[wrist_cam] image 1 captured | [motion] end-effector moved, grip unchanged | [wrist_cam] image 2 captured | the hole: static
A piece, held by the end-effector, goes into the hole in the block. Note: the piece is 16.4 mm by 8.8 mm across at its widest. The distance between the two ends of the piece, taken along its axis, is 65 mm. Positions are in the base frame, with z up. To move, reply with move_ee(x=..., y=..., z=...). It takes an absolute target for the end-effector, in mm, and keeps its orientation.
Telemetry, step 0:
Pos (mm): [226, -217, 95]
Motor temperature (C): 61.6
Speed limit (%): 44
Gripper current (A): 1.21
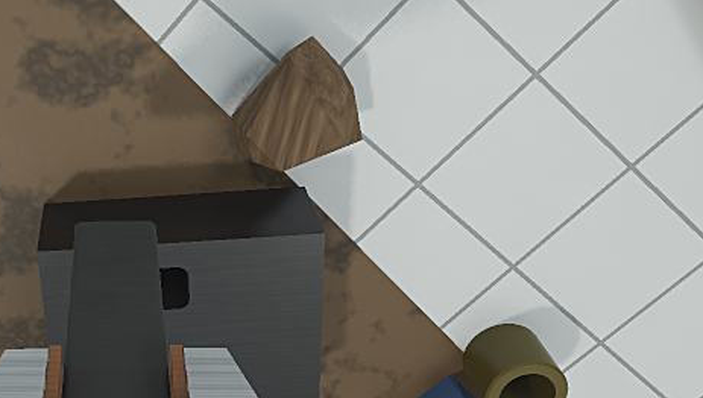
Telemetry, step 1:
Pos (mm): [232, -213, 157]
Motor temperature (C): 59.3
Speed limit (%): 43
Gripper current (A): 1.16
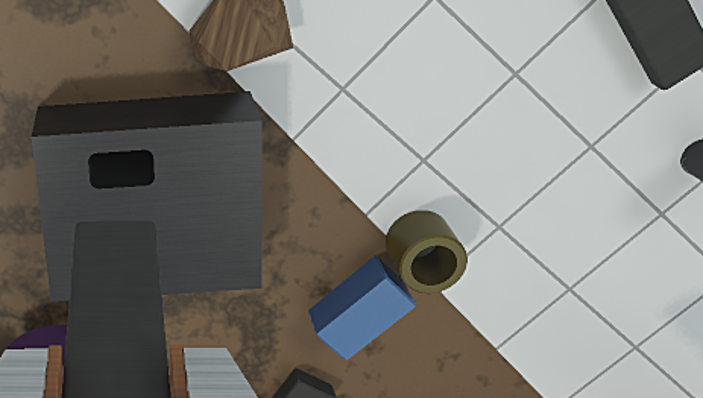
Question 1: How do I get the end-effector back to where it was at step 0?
move_ee(x=226, y=-217, z=95)
